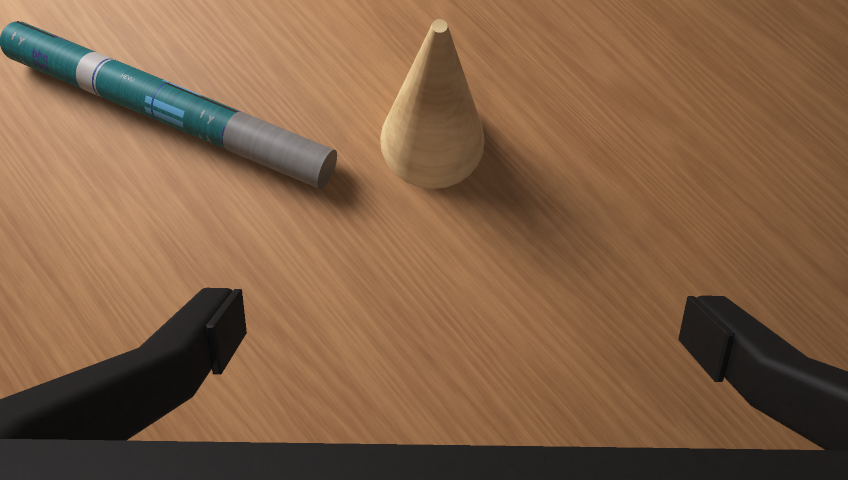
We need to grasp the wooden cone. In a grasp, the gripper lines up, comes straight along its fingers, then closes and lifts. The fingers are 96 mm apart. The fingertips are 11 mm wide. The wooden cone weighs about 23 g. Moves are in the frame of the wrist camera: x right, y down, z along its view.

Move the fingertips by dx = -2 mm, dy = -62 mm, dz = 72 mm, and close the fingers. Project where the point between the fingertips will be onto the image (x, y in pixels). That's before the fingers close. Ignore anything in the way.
(443, 112)

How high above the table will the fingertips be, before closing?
28 mm

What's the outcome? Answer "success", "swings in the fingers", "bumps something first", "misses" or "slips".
success
